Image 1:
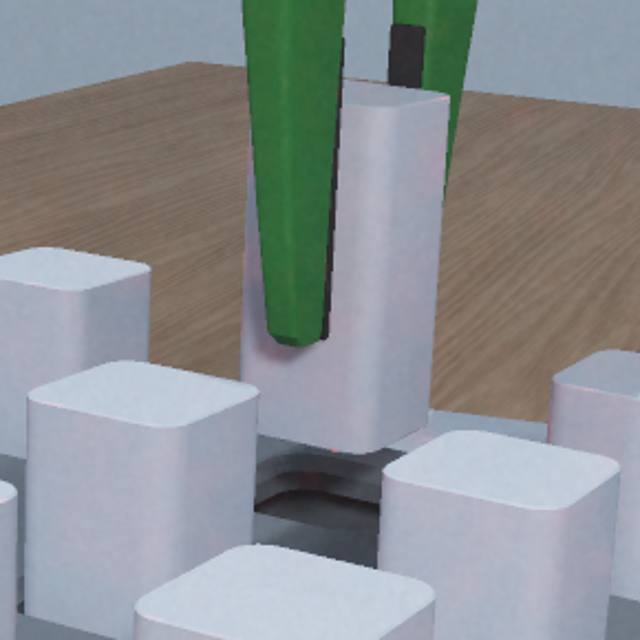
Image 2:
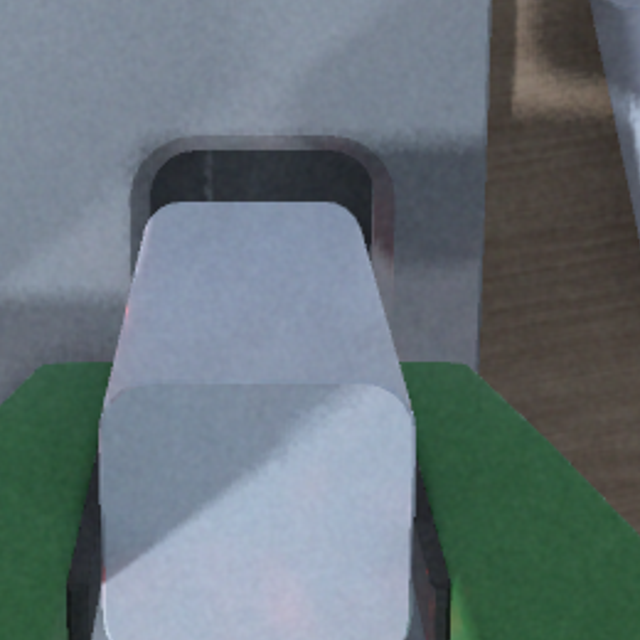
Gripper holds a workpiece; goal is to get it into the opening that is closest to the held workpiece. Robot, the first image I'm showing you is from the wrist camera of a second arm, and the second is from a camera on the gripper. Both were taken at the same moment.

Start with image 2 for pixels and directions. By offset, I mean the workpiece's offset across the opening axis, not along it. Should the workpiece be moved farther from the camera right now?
No
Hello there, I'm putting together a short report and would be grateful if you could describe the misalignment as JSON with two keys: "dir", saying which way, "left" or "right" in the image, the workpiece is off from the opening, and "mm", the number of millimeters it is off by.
{"dir": "left", "mm": 1.1}
